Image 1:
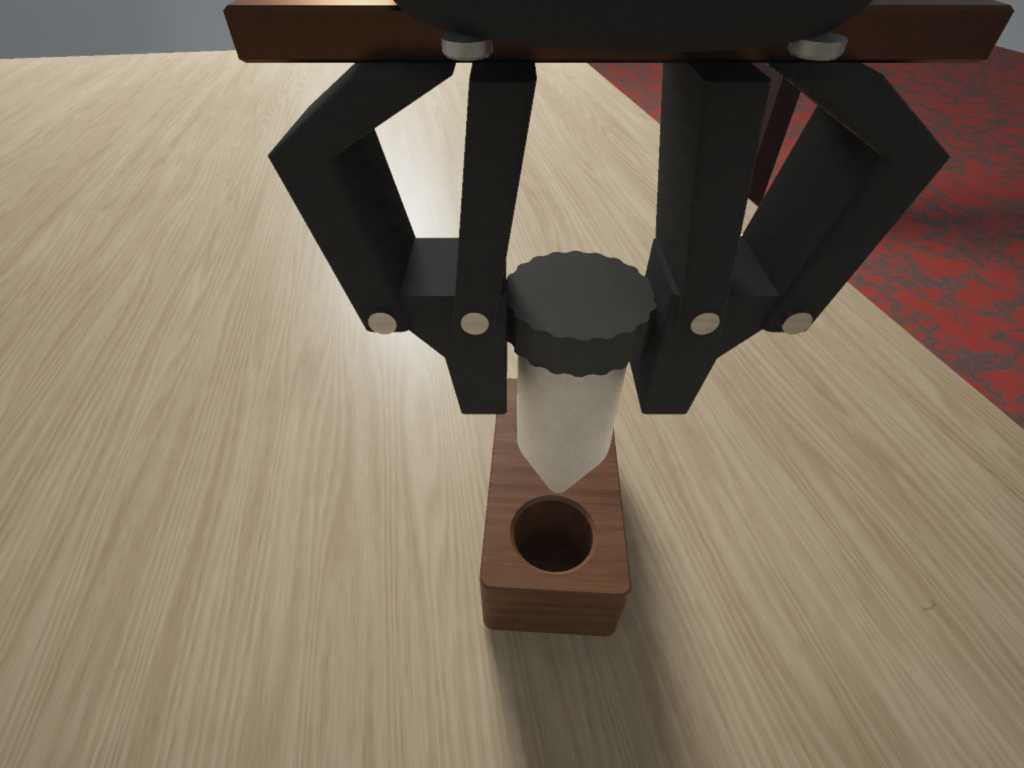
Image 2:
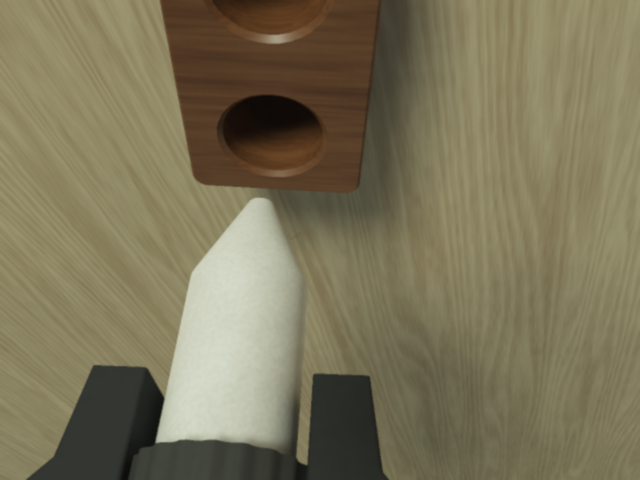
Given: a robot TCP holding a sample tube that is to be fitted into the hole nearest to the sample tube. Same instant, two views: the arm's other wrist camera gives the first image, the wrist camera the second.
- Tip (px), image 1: (557, 484)
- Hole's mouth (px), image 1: (553, 532)
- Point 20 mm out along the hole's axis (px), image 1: (557, 495)
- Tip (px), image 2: (261, 206)
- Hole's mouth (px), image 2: (272, 138)
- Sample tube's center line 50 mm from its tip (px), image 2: (228, 438)
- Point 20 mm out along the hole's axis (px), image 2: (263, 201)
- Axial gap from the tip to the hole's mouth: 23 mm
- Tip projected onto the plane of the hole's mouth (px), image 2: (271, 133)
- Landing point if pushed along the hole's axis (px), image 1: (552, 527)

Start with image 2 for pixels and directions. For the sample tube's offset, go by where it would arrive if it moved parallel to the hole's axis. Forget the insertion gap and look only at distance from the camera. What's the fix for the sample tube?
Move it away from the camera.

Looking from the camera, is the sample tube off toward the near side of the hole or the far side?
Near side

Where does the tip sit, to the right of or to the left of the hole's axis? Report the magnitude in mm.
0 mm
